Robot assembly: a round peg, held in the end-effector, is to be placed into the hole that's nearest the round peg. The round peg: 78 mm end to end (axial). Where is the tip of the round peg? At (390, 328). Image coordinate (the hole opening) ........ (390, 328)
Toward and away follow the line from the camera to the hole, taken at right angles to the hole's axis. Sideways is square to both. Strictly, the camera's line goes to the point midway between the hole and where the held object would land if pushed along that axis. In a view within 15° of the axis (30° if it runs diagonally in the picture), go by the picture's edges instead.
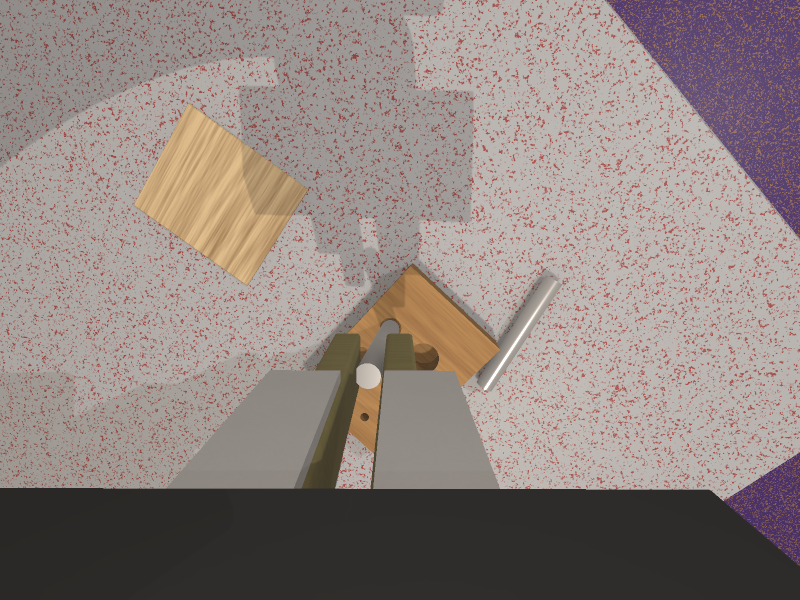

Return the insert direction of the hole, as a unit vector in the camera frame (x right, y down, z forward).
[0.09, -0.17, 0.98]
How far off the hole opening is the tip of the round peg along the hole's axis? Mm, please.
1.4 mm
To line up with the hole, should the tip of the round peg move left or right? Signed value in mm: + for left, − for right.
0.0
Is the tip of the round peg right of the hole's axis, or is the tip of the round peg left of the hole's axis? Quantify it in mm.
0.0 mm
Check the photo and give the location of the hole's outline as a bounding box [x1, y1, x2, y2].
[381, 319, 399, 337]
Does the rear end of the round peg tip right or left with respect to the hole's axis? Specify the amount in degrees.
0.0°
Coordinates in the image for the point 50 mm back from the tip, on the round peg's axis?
(377, 355)
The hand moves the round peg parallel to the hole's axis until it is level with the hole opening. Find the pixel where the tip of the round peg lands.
(390, 328)
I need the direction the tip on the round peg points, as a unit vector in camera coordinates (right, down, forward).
[0.09, -0.17, 0.98]
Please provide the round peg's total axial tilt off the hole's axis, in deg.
0.0°
